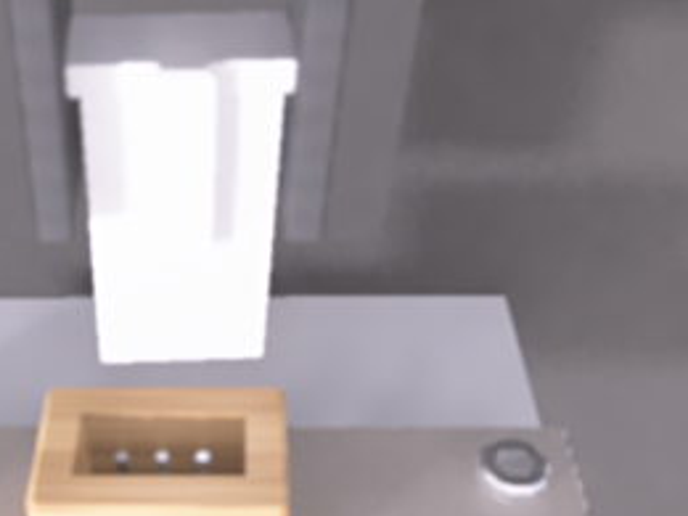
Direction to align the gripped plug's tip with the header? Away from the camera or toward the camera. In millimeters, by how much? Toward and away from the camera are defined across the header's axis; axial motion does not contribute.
Toward, 8.6 mm
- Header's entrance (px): [160, 443]
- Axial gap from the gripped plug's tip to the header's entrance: 2.4 mm
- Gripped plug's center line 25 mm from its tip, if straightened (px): [159, 41]
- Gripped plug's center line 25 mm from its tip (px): [179, 44]
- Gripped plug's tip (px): [179, 335]
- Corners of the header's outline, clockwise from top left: [80, 412], [245, 413], [246, 476], [71, 475]
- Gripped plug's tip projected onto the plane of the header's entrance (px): [181, 357]
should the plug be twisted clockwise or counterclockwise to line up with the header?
clockwise
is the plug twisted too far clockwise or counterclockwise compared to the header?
counterclockwise
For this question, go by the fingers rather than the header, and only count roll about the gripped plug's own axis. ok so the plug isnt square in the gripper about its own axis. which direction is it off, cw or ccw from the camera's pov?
ccw
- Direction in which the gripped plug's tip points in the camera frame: [0.00, 0.72, 0.70]
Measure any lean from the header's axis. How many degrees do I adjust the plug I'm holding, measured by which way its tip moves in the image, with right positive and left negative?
3°
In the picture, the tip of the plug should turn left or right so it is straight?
right
